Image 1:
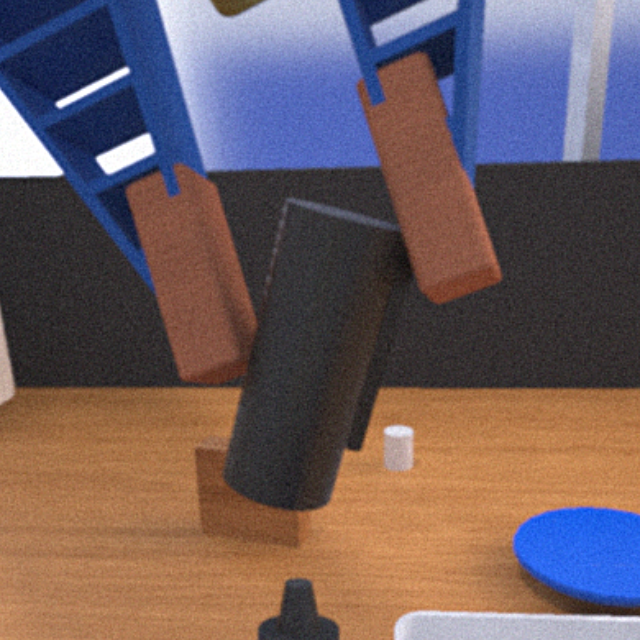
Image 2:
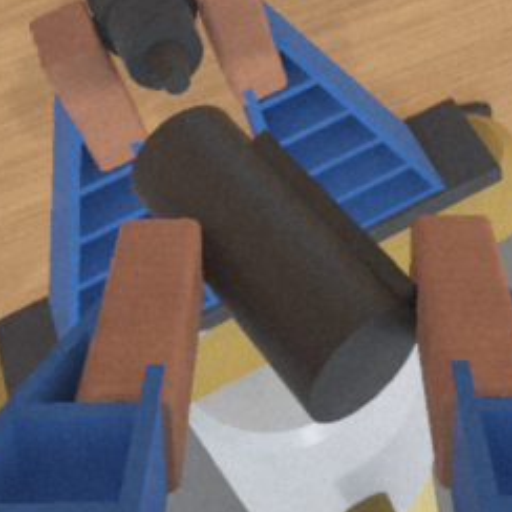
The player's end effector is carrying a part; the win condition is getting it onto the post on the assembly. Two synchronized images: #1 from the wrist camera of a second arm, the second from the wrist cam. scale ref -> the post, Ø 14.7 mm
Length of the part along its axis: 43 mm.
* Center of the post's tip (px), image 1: (298, 582)
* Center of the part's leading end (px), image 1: (276, 486)
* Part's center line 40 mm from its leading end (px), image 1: (342, 233)
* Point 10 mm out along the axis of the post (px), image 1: (298, 522)
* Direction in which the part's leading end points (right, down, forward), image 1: [-0.24, 0.92, 0.32]
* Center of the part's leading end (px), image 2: (182, 153)
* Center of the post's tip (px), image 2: (177, 83)
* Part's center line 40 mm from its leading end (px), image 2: (352, 350)
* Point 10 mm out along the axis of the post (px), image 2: (194, 121)
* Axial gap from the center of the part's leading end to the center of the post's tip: 0.0157 m
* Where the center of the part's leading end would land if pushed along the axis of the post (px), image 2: (156, 91)
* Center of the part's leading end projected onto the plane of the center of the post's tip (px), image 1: (276, 581)
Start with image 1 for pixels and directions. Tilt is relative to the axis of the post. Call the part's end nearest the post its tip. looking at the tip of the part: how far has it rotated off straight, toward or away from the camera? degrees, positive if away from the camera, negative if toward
+9°
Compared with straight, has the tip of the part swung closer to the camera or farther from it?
farther
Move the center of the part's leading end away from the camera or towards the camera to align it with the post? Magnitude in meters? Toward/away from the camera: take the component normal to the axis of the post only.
Towards, 0.0004 m
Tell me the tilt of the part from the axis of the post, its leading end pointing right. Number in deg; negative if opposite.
-14
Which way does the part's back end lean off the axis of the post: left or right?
Right
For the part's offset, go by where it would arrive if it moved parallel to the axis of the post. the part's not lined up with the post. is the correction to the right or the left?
to the right
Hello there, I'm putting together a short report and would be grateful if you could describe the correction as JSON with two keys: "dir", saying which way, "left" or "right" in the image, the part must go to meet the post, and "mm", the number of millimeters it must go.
{"dir": "right", "mm": 3.5}
